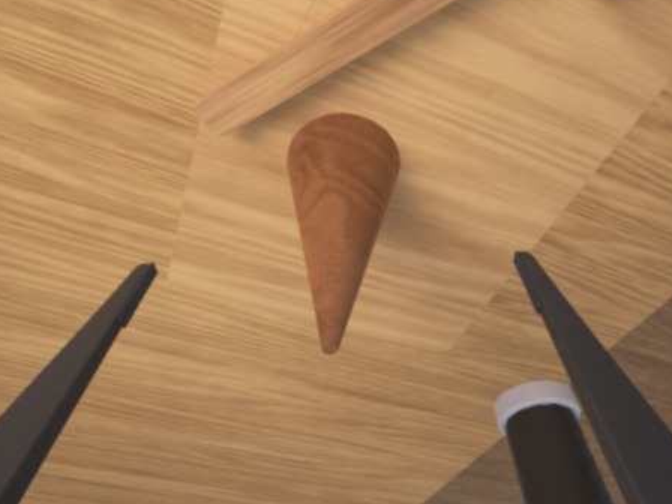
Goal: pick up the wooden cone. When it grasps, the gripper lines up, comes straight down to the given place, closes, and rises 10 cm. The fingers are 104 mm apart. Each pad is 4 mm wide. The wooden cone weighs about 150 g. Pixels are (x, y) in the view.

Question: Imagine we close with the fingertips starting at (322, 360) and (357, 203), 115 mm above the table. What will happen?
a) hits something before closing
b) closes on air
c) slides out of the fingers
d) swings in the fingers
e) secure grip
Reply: e
